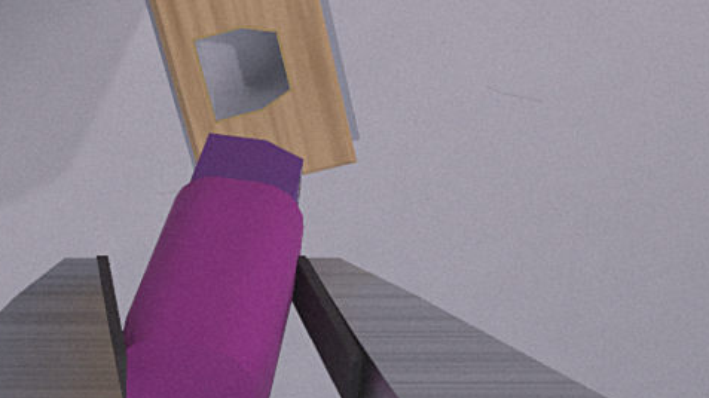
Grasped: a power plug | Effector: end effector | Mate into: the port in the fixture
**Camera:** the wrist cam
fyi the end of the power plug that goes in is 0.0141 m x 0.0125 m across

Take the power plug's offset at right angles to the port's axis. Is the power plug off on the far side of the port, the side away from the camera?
Yes

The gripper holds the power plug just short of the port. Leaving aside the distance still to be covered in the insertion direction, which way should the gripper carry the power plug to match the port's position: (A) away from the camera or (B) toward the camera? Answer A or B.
B

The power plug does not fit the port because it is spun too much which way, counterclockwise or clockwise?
clockwise

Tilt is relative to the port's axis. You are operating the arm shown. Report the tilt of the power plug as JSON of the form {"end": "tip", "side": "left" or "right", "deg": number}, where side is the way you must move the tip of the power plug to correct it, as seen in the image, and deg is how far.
{"end": "tip", "side": "left", "deg": 13}

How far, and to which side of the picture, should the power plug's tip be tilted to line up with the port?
13° to the left

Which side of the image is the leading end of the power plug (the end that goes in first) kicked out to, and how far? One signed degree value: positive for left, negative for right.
-13°

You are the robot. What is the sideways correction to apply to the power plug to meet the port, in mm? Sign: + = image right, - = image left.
+1 mm

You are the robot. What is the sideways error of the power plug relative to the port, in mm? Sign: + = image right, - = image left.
-1 mm

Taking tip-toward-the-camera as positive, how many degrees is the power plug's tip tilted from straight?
5 degrees
